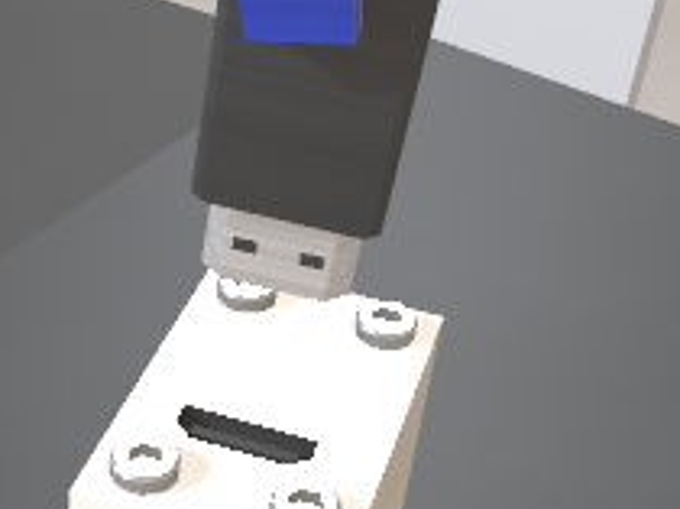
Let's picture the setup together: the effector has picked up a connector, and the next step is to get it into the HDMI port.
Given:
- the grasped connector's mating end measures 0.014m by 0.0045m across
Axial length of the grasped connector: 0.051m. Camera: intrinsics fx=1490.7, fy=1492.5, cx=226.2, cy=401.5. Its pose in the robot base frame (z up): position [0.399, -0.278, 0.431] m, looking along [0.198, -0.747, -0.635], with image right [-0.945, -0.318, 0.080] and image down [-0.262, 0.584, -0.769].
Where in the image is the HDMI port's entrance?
(244, 437)
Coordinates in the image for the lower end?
(275, 277)
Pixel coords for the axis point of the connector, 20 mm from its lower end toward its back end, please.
(312, 86)
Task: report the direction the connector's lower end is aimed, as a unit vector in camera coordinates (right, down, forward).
[-0.14, 0.75, 0.65]
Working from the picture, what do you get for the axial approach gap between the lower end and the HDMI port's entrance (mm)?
18.4 mm
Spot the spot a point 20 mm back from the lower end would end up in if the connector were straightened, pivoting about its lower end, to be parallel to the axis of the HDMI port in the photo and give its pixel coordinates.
(299, 82)
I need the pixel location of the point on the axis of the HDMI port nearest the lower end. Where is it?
(261, 286)
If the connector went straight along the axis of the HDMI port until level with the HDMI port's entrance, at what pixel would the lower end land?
(256, 427)
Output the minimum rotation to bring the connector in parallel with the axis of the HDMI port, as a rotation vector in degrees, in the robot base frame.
[0, 4, 0]
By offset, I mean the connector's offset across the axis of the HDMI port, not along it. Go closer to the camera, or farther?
Closer.
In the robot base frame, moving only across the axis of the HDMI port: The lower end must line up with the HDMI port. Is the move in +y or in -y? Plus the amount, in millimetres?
+y, 1.9 mm
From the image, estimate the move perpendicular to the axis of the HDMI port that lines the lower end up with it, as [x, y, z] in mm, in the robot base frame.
[0.7, 1.9, 0.0]
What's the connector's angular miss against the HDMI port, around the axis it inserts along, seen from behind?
7 degrees counterclockwise
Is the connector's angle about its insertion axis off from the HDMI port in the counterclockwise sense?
Yes.
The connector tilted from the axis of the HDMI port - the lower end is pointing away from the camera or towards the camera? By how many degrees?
away, 1 deg
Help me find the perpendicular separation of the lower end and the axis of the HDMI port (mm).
2.0 mm
